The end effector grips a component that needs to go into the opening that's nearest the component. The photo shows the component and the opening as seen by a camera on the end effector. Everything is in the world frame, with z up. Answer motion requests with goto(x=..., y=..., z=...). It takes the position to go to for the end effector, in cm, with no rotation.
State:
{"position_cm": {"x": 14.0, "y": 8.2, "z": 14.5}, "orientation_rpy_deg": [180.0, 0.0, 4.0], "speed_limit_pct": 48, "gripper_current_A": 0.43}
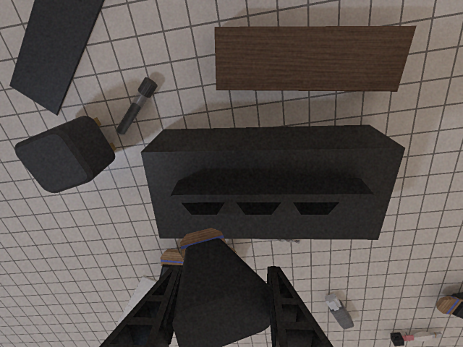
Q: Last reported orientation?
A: [180.0, 0.0, 4.0]
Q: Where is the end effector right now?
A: {"x": 14.0, "y": 8.2, "z": 14.5}
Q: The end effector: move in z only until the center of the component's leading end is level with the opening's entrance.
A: goto(x=14.0, y=8.2, z=13.1)
